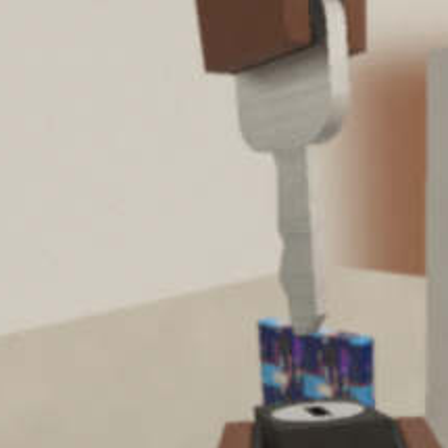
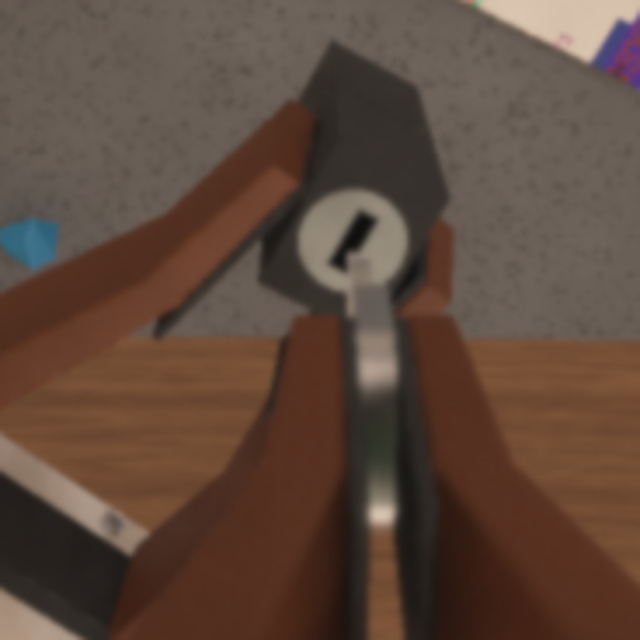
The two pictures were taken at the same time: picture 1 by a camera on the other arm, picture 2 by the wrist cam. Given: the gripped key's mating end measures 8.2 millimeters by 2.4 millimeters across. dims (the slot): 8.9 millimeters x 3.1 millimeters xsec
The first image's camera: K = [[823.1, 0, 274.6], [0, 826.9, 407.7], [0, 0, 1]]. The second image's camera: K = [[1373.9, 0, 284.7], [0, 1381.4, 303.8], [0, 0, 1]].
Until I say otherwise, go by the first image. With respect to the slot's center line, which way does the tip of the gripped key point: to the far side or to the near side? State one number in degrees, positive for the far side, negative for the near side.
-0.1
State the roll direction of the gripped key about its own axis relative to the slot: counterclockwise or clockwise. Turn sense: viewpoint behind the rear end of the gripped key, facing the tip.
Counterclockwise
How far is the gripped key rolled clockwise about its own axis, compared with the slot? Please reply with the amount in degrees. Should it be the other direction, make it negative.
-28.9
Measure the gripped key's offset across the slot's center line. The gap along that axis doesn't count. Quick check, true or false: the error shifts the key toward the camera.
False
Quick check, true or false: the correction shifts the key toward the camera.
True
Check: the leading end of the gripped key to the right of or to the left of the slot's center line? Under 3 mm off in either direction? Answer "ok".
ok
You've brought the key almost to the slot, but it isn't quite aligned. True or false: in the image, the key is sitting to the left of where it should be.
True
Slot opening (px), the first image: (317, 411)
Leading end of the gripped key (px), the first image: (305, 333)
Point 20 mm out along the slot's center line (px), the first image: (308, 280)
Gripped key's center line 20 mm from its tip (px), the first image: (296, 199)
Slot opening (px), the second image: (352, 241)
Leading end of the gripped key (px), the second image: (357, 263)
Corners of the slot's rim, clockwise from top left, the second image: (359, 208), (379, 218), (346, 274), (326, 264)
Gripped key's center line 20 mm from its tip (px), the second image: (363, 330)
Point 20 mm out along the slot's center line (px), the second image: (358, 301)
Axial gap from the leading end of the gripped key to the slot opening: 12 mm
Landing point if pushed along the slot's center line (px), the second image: (353, 229)
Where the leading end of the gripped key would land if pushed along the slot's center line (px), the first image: (311, 410)
